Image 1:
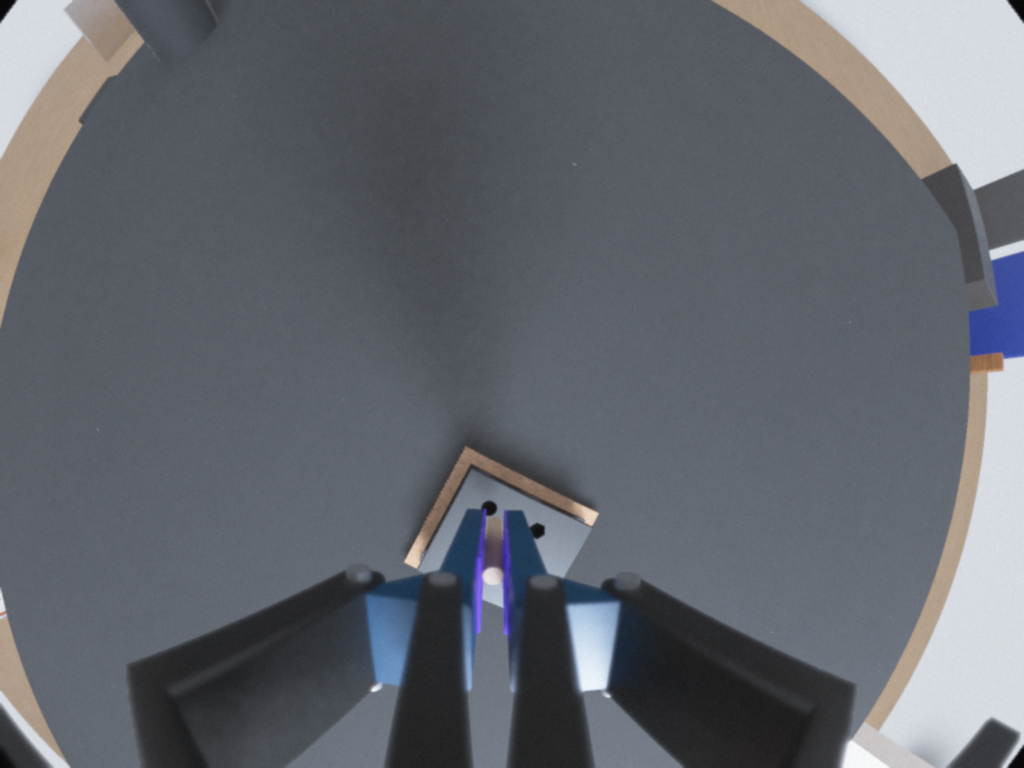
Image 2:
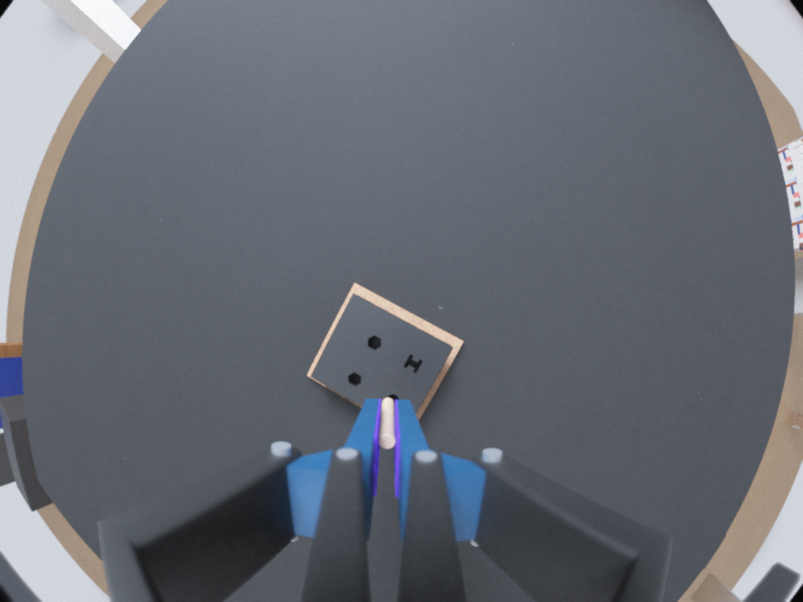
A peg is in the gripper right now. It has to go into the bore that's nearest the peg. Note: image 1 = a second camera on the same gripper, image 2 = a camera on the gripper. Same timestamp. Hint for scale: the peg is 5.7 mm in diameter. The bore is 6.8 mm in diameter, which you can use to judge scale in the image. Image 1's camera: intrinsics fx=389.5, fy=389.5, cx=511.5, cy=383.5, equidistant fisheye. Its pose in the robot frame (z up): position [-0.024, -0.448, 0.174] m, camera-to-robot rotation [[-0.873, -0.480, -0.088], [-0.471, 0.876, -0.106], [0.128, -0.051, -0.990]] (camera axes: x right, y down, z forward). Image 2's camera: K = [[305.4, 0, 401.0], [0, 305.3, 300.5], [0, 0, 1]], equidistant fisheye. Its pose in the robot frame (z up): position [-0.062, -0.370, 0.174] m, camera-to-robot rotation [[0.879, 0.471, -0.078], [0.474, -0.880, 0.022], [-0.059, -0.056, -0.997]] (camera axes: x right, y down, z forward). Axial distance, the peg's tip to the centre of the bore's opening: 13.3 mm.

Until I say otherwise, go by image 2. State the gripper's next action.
Swing the peg's rear end 5° left, pivoting on its tip. Move the peg 1.7 mm right and 1.8 mm away from the camera. Then guide it straight in.
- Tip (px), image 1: (494, 523)
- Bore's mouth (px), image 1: (489, 508)
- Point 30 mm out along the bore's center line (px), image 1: (495, 531)
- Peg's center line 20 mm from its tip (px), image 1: (494, 540)
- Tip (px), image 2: (388, 403)
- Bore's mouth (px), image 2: (392, 400)
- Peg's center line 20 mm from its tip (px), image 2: (387, 416)
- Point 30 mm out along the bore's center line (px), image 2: (386, 418)
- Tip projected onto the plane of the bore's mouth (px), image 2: (390, 396)
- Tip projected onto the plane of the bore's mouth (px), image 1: (491, 513)
